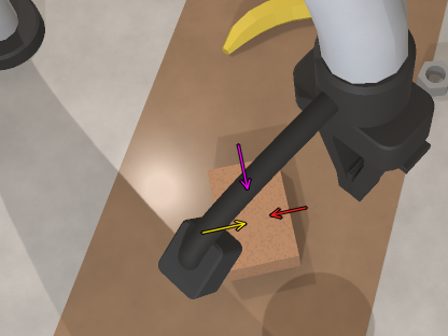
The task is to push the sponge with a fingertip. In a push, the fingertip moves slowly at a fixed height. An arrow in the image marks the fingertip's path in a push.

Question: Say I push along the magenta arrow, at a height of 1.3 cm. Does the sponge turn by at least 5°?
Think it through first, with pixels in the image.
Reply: The push goes from (238, 145) to (247, 188).
In the image, it goes mostly down.
The center of mass is at (253, 217).
The push's line passes through the center of mass.
Pushing down, through the center of mass, slides it with almost no turn.
Answer: No
